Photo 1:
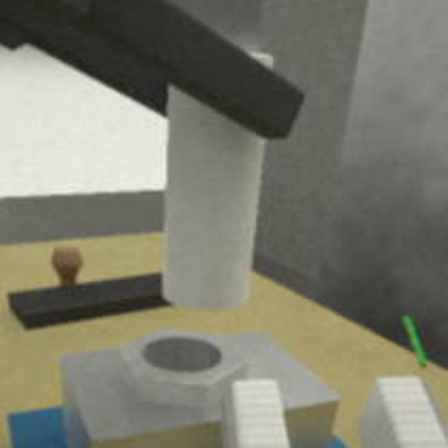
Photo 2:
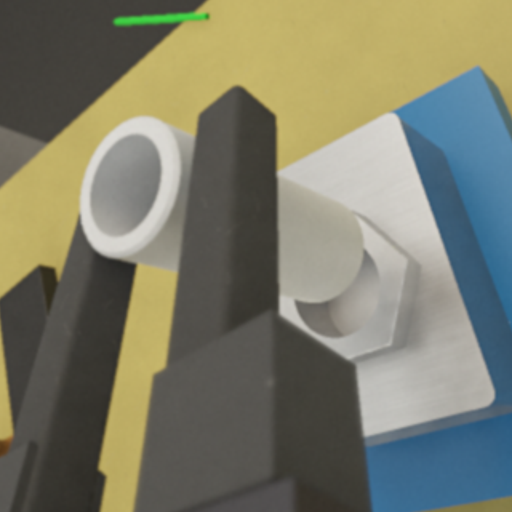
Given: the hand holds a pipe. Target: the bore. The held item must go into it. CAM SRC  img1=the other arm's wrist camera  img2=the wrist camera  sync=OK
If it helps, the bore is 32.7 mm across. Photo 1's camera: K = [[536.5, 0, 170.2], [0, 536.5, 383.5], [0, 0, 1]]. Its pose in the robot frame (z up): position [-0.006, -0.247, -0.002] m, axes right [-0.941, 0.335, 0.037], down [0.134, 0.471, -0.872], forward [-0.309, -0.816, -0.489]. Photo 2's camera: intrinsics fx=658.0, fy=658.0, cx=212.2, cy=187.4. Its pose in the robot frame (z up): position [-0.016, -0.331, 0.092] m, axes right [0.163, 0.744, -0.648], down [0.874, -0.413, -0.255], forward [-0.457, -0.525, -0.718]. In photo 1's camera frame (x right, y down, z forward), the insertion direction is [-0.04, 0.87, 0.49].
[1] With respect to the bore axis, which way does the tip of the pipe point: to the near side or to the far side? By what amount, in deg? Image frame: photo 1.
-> 0°

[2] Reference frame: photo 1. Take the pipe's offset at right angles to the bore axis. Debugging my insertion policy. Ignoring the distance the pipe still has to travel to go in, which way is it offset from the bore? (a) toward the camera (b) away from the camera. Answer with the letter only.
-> a

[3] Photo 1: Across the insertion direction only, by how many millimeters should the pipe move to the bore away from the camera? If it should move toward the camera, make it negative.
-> +10 mm

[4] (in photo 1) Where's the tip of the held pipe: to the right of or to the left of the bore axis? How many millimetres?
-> right, 7 mm

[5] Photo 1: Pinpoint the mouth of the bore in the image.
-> (182, 353)

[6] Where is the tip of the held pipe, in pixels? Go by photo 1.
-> (205, 295)

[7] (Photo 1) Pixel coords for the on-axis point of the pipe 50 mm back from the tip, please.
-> (215, 144)

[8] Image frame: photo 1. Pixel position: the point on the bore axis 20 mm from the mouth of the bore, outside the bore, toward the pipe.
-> (184, 307)

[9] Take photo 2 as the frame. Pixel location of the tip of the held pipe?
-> (316, 249)

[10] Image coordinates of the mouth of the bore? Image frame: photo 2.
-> (334, 287)

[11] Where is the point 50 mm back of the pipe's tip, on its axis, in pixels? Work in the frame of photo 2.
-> (201, 210)

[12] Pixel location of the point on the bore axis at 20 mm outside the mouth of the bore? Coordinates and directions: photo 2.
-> (301, 278)

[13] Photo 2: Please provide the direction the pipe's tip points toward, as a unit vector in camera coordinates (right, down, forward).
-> [0.65, 0.25, 0.71]

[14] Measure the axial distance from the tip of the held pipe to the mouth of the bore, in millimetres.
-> 29 mm

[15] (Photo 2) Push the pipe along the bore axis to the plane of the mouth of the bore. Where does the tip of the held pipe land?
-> (364, 266)

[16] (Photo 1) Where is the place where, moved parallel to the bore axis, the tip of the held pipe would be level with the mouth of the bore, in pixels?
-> (200, 366)

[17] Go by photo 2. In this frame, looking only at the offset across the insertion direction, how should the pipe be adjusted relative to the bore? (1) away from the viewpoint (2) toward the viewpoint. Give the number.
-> 1

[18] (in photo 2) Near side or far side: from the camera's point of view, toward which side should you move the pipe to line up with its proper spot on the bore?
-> Far side
